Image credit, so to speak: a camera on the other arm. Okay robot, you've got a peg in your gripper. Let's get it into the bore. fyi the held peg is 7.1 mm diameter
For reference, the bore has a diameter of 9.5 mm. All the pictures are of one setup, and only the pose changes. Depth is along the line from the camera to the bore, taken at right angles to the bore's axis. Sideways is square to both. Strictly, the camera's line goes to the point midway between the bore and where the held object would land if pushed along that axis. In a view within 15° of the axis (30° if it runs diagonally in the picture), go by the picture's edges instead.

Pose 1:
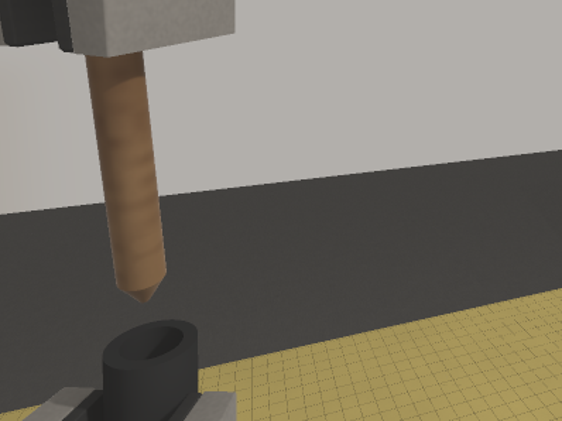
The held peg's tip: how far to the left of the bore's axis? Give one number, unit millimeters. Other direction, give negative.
0.9
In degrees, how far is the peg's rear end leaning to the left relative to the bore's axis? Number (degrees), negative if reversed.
4.4
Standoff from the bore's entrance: 8.0 mm

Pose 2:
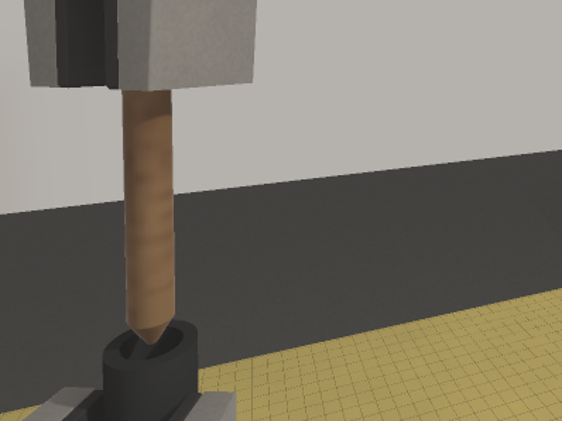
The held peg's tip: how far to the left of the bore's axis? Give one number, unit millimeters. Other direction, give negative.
0.0
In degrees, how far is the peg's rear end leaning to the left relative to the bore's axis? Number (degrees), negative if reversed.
0.0
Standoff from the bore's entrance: 0.1 mm

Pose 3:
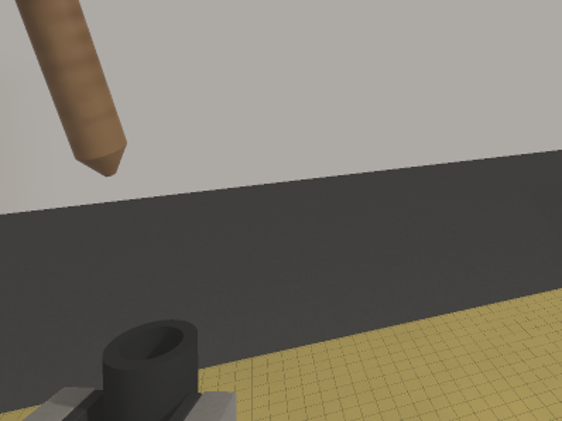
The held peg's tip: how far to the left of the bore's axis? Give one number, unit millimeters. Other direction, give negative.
5.3
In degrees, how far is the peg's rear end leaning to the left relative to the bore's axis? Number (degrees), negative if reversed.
14.5
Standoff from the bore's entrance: 29.0 mm

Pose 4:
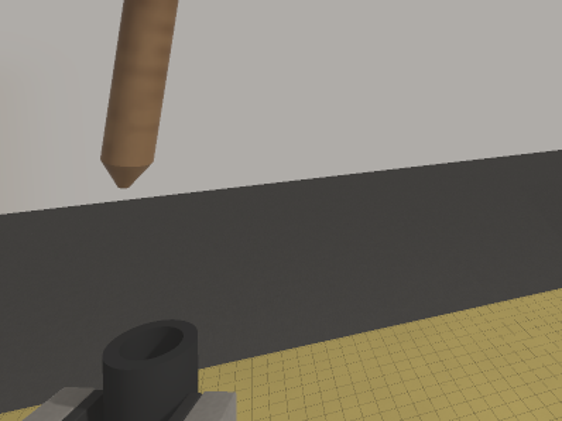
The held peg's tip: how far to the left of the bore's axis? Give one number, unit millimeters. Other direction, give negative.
3.5
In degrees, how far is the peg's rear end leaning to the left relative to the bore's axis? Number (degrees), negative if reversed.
-8.4
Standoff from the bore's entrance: 27.6 mm

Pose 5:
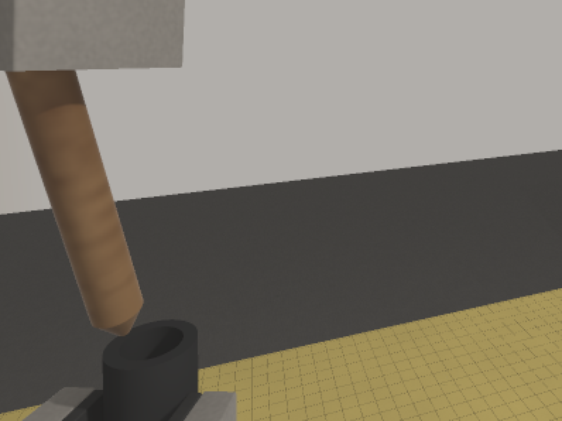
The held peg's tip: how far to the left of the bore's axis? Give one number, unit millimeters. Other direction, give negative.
3.8
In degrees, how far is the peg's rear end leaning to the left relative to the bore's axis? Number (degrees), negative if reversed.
11.3
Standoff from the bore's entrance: 4.4 mm

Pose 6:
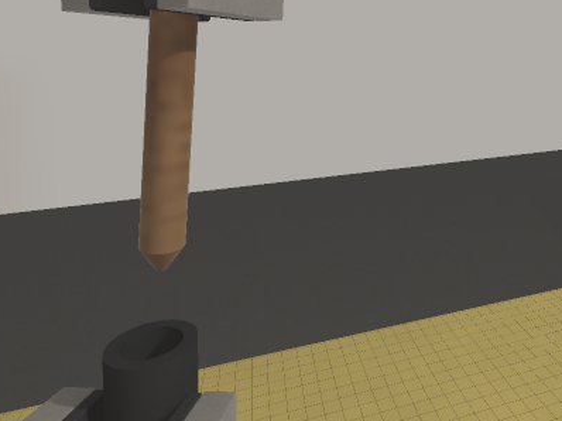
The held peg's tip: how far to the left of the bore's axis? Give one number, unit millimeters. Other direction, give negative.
-1.5
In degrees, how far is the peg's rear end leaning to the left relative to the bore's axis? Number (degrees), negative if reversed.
-3.4
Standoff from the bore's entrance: 11.5 mm
